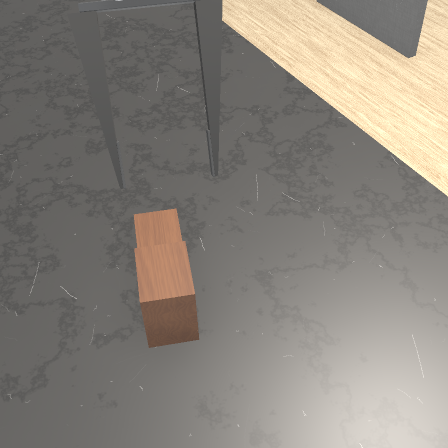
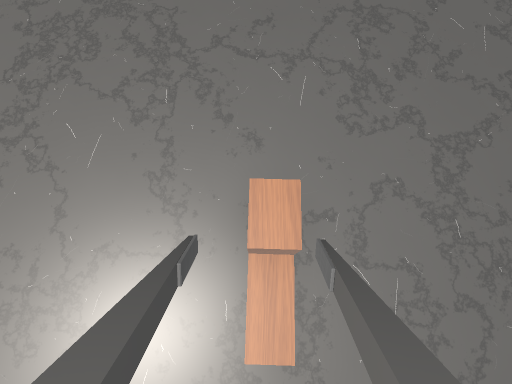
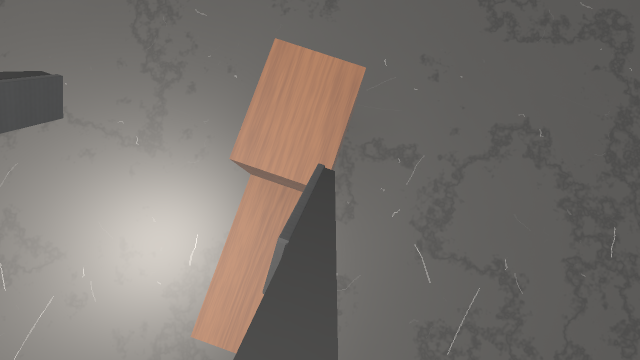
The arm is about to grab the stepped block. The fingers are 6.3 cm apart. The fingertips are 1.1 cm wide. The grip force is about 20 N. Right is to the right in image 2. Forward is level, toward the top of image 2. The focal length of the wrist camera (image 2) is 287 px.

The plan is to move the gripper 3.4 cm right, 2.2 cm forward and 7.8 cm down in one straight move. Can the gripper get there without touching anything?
No.

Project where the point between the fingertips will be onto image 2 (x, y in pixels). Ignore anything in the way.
[298, 228]

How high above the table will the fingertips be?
4.0 cm

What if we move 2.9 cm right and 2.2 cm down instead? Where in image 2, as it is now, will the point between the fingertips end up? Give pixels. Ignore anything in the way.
[304, 249]

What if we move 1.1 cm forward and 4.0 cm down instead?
[256, 236]

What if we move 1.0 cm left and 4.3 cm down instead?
[241, 252]

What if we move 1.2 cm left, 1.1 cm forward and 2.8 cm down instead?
[238, 232]

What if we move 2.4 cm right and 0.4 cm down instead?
[299, 246]

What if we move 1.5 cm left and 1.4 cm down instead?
[230, 248]

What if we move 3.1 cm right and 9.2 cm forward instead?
[305, 97]

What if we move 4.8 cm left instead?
[166, 245]
